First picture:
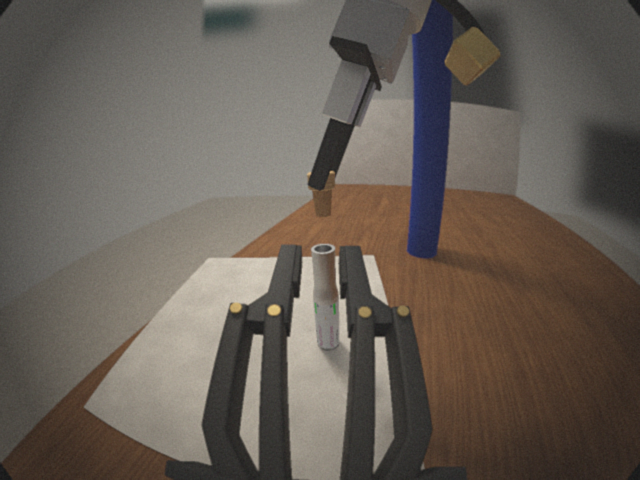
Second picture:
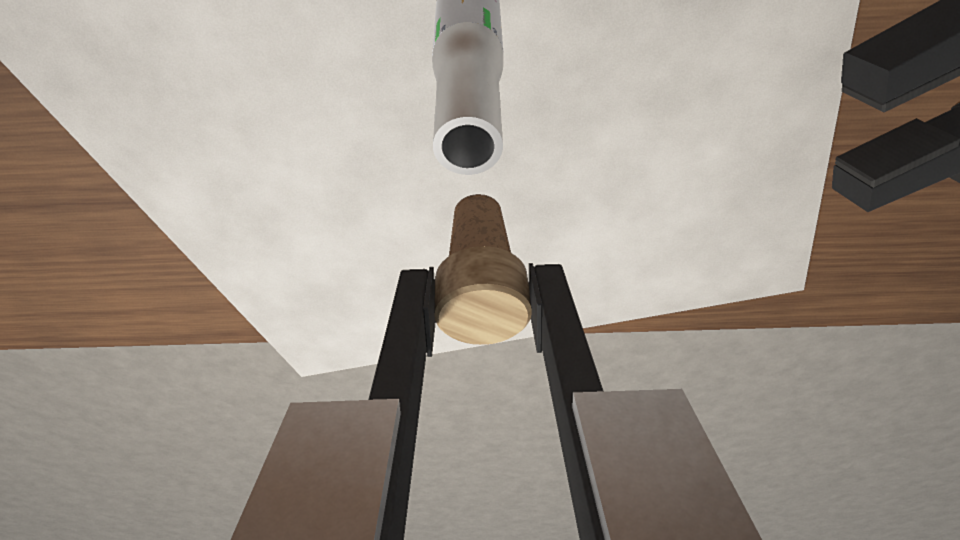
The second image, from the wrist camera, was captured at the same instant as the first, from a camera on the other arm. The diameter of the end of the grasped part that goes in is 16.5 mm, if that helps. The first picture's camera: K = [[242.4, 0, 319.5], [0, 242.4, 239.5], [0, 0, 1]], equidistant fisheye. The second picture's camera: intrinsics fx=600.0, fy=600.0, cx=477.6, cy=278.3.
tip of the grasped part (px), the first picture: (323, 214)
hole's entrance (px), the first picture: (323, 248)
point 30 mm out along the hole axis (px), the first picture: (321, 218)
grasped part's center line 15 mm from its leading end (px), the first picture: (322, 198)
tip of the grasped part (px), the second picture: (477, 212)
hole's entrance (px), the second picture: (467, 147)
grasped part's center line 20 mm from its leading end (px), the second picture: (480, 265)
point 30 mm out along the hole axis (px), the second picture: (467, 210)
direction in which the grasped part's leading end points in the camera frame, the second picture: [-0.04, -0.75, 0.66]
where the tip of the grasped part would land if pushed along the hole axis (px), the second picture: (476, 138)
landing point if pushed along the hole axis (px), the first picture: (325, 250)
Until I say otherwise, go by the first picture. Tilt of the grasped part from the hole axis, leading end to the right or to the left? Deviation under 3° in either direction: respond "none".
none
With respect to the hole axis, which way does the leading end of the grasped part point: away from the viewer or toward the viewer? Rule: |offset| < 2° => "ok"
ok
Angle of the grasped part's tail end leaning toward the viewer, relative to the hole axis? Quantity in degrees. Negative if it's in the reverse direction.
+1
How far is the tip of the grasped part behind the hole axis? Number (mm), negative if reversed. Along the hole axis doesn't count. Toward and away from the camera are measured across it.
-3.7
